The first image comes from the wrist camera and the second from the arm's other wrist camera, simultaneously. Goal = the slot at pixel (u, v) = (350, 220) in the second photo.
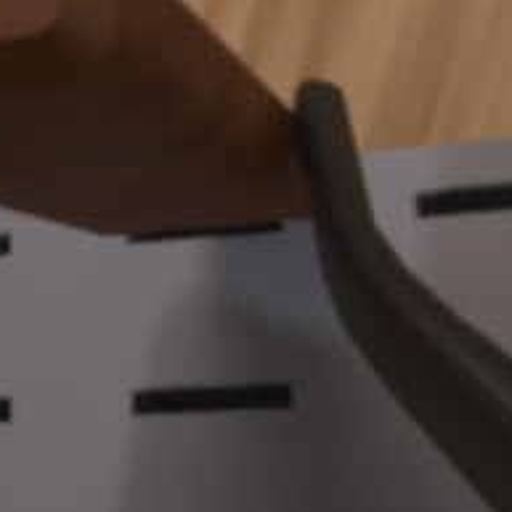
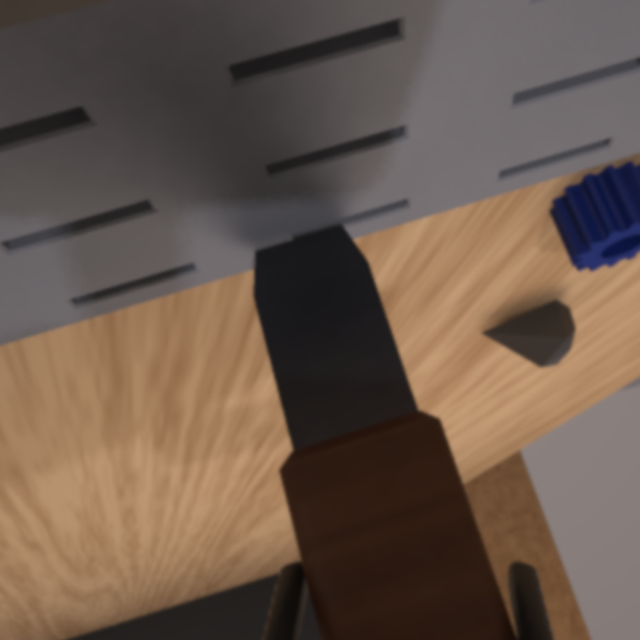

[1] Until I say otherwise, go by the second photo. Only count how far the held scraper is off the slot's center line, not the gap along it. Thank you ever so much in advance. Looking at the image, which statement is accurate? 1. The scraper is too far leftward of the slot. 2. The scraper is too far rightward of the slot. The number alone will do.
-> 1

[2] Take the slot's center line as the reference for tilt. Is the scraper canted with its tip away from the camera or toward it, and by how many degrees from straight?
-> Tip away from the camera, 5°

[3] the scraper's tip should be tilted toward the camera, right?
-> yes

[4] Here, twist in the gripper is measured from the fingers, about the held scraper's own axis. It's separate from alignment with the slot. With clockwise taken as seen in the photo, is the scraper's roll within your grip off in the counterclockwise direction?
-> Yes
